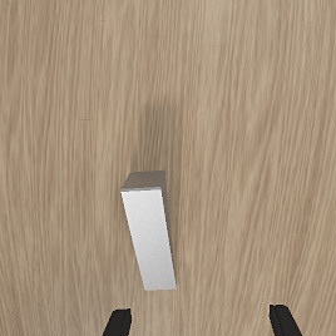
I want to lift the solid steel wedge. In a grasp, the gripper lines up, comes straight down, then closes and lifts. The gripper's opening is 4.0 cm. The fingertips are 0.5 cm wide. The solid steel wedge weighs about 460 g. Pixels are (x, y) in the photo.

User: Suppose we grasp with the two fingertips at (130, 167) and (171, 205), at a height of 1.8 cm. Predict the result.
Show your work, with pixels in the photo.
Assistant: Way in: clear.
The fingers overlap it by 2.2 cm from their tips.
They meet a corner or a slope.
That's too steep for friction to hold.
Answer: It slips out as the fingers close.
